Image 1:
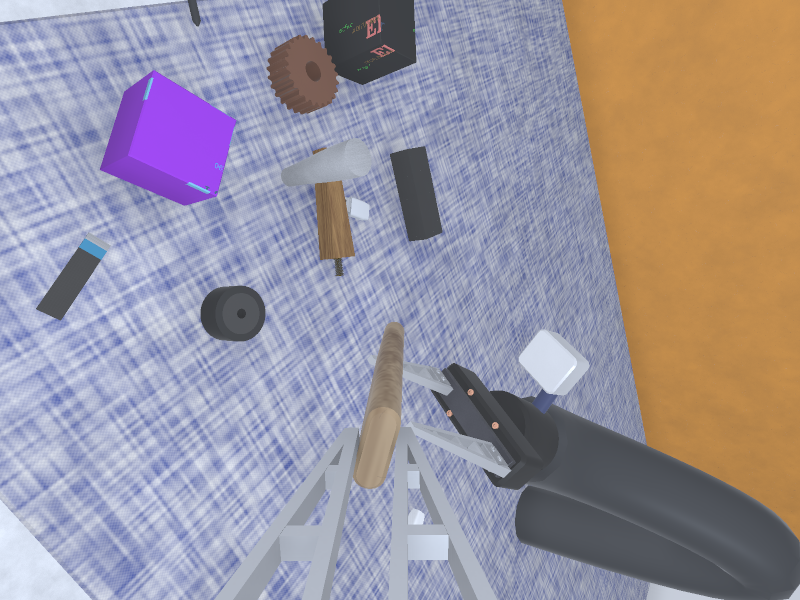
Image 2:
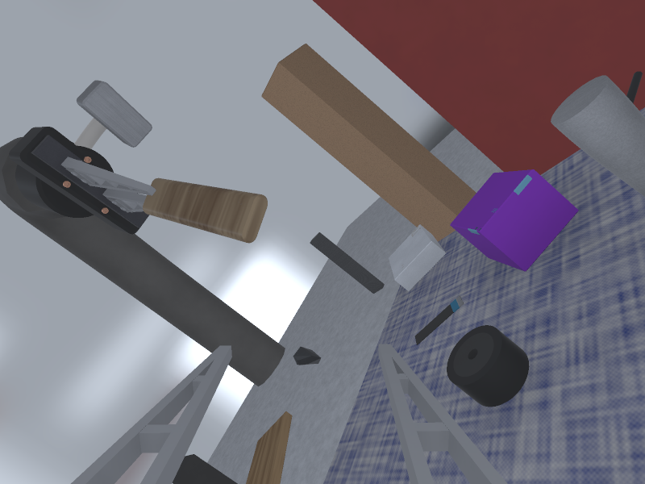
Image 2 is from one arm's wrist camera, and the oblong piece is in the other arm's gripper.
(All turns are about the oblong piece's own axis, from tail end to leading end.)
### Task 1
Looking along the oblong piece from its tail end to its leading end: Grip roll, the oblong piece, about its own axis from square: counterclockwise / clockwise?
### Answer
clockwise
